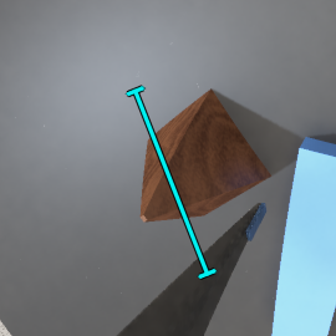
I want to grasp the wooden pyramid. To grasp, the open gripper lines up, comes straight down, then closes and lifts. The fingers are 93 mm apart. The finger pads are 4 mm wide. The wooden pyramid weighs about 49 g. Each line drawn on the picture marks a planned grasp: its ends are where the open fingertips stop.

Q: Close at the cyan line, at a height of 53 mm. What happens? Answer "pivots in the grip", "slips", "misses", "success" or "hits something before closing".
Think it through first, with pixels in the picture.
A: Open fingertips: [135, 91] and [207, 273]
Way in: clear.
The fingers overlap it by 5 mm from their tips.
They meet a corner or a slope.
That's too steep for friction to hold.
Answer: slips
